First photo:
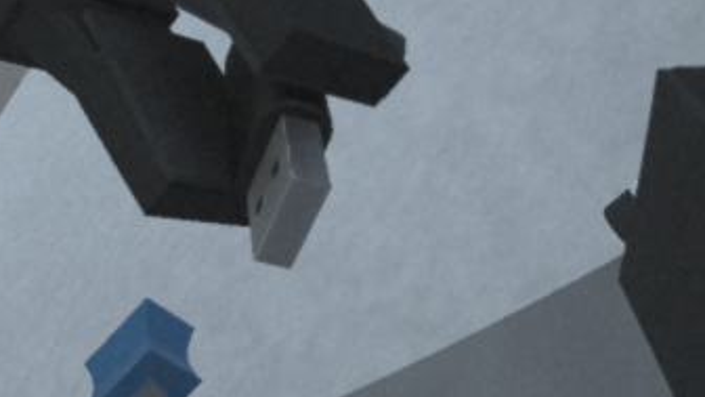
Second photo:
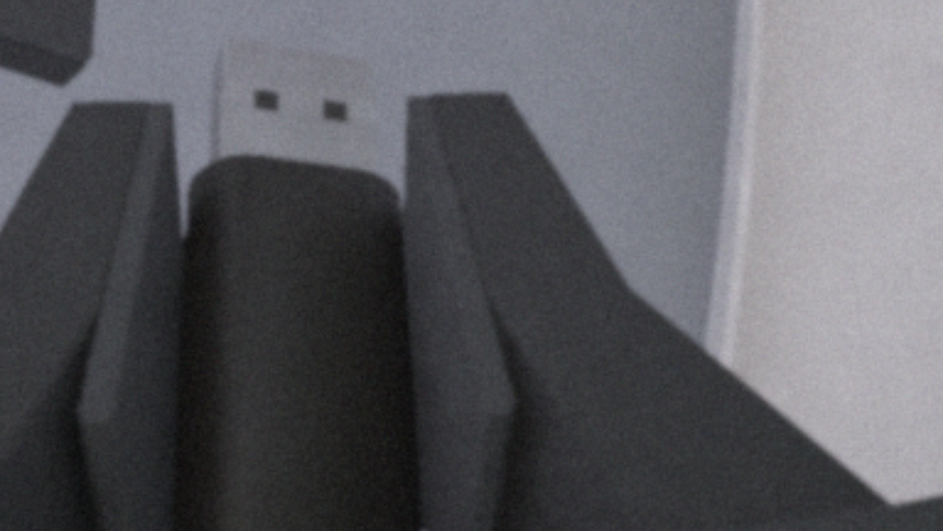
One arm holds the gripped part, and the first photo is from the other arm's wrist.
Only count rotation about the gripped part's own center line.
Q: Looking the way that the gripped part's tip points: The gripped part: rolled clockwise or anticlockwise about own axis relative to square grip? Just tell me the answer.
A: clockwise

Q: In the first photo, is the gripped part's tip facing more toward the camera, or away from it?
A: toward

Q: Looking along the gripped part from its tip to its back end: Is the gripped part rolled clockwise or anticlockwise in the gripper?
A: anticlockwise

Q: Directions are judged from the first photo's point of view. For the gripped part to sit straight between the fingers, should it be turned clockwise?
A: yes

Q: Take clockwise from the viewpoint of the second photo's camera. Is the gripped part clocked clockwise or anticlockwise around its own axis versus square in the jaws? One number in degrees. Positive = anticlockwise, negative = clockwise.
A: -16
